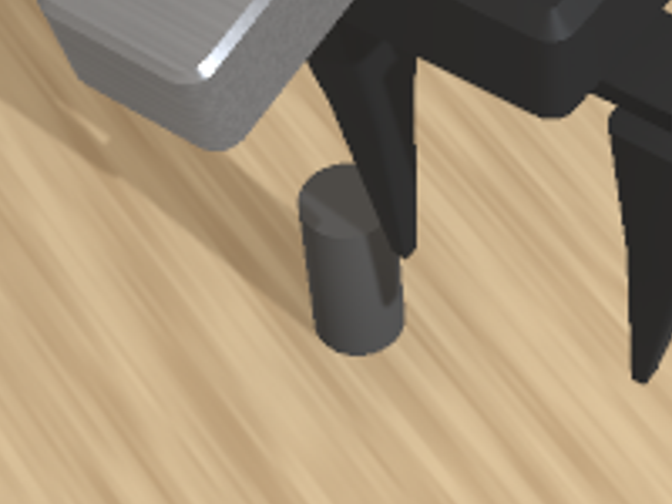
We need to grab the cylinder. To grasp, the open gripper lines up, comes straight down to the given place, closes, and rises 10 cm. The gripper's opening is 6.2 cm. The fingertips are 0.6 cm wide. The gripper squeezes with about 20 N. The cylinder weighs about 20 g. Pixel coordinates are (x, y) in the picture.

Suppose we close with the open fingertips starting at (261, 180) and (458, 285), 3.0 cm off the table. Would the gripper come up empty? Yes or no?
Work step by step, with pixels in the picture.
Way in: clear.
The fingers overlap it by 1.9 cm from their tips.
Width at the pads: 2.3 cm
Once gripped, the pads press on it about 10° from head-on.
Weight: about 20 g
Center of mass: (353, 261), 0.5 cm horizontally from the middle of where it's gripped
The pads can hold that.
Answer: No
